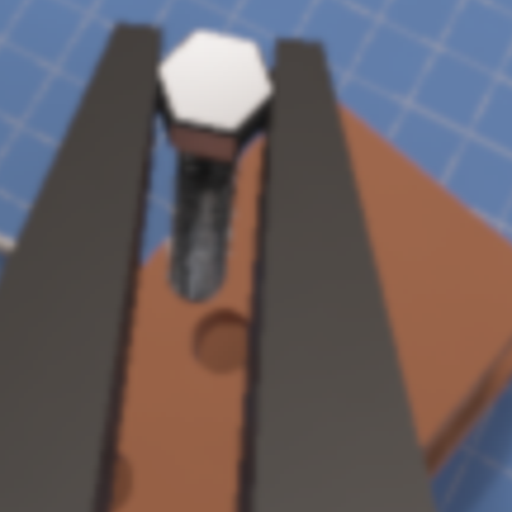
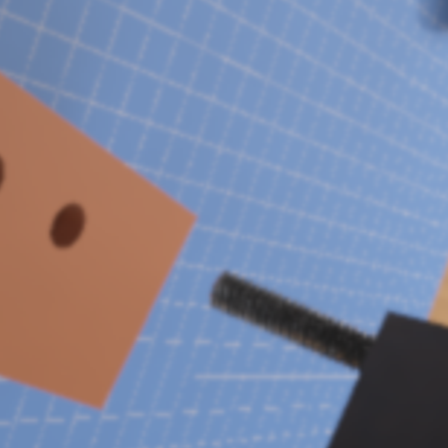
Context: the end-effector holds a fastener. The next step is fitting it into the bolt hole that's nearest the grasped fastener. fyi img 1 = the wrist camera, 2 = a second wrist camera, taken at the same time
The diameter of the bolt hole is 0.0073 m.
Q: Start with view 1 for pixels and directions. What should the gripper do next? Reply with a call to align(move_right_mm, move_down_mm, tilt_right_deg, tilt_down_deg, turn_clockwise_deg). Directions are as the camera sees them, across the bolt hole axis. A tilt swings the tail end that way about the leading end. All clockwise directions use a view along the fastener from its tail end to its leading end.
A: align(0.0, 0.3, -8, 9, 0)
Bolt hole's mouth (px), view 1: [223, 341]
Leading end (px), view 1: [196, 276]
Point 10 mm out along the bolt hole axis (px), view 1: [214, 320]
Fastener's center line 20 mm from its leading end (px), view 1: [205, 187]
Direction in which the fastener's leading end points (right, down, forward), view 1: [-0.07, 0.62, 0.78]
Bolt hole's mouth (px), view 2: [68, 226]
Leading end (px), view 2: [218, 288]
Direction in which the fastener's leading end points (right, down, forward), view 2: [-0.91, -0.39, 0.17]
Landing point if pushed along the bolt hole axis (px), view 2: [69, 225]
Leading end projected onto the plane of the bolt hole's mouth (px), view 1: [223, 338]
